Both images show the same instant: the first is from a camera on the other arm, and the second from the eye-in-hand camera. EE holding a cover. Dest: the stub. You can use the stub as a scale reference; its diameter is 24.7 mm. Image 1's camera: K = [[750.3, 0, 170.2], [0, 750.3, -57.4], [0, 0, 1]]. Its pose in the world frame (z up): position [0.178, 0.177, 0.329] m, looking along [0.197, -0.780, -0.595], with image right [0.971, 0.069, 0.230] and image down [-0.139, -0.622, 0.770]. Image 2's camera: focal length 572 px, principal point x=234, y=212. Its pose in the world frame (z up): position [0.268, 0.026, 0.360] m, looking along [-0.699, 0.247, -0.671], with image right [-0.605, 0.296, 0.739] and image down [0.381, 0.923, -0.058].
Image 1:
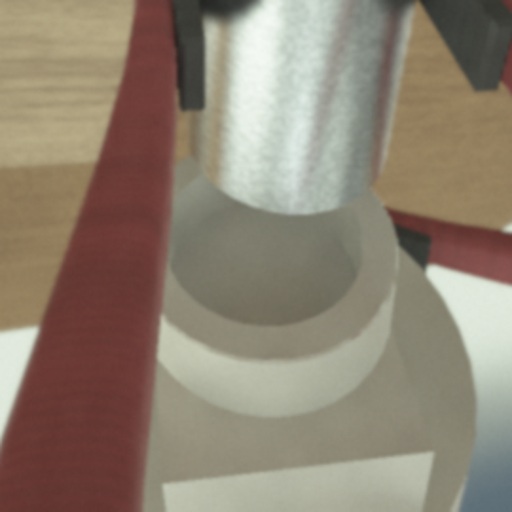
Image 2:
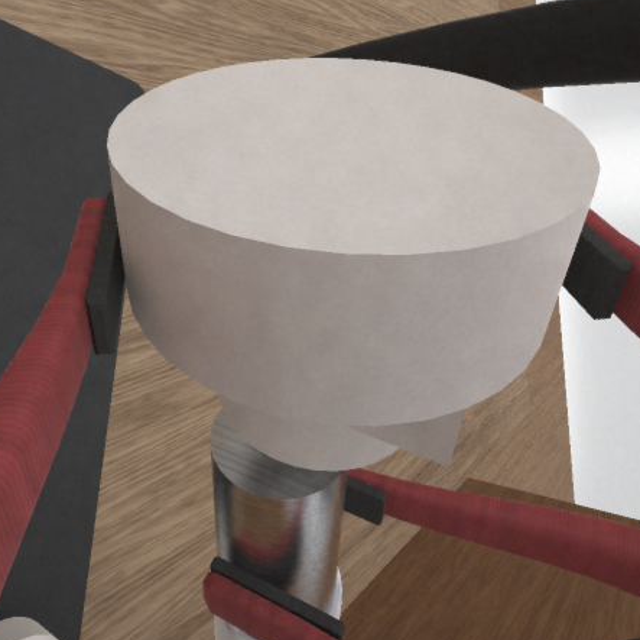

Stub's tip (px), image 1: x=285, y=132
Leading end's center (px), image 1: x=261, y=233
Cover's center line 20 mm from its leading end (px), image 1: x=262, y=328
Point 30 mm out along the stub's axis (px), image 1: x=272, y=279
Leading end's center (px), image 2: x=316, y=382
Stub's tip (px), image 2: x=279, y=436
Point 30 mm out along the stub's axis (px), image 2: x=282, y=298
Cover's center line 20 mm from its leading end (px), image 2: x=324, y=288
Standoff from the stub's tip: 12.3 mm
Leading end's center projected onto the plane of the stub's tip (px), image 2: x=313, y=433
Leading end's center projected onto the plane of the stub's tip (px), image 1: x=267, y=166

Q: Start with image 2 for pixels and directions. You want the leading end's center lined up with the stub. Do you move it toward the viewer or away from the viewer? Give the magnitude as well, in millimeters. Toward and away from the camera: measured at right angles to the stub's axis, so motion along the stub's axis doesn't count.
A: 1.3 mm toward

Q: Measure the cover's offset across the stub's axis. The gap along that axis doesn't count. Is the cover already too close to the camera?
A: No

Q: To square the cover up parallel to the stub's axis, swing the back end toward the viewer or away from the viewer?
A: Away

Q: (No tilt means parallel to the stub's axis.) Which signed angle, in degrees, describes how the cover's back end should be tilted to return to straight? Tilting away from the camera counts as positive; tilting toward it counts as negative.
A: +3°

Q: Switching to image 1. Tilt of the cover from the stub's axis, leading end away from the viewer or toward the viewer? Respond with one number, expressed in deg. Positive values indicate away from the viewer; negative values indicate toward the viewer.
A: 1

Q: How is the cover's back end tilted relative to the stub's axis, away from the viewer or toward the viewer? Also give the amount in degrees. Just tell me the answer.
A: 1° toward
